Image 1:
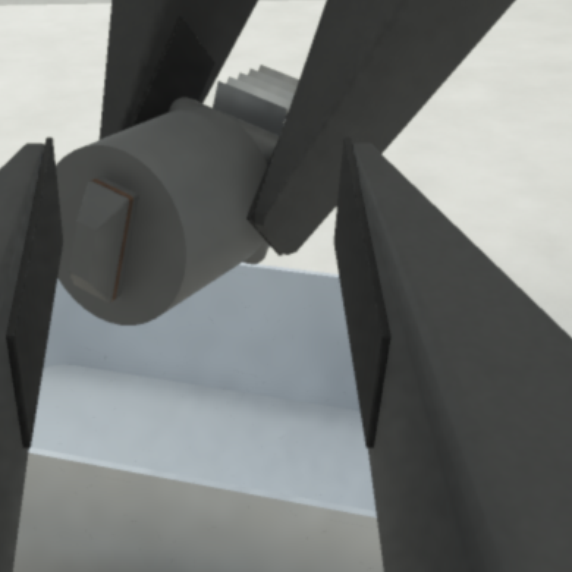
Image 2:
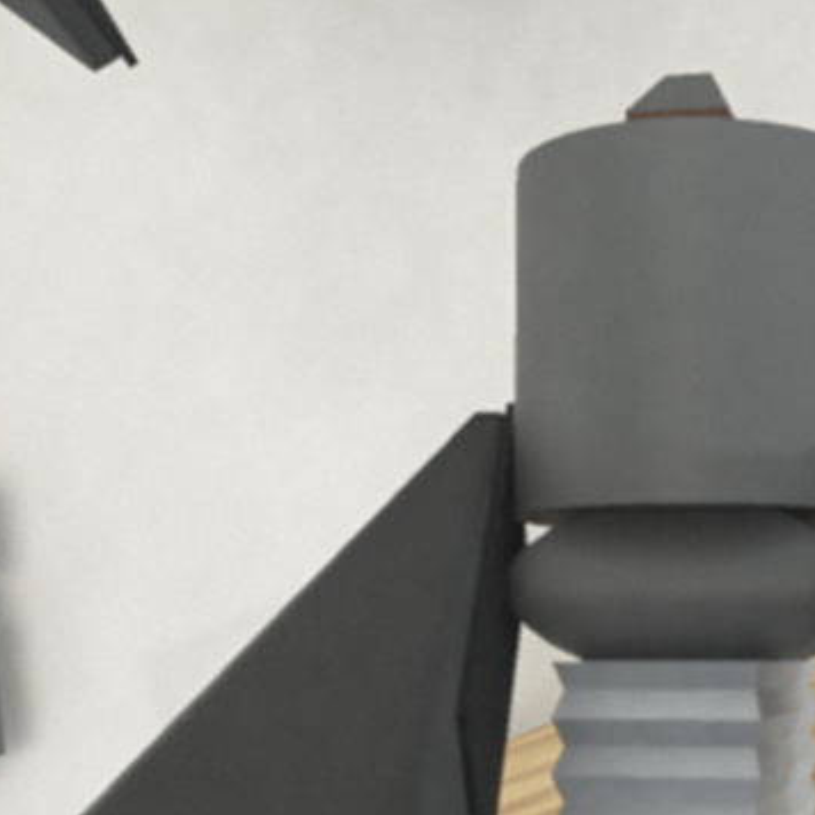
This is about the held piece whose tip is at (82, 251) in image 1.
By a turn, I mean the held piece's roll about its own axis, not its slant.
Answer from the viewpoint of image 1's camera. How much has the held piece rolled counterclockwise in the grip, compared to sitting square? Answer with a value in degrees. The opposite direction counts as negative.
-11

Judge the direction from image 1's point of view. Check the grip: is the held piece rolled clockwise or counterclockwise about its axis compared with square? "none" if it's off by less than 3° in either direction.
clockwise
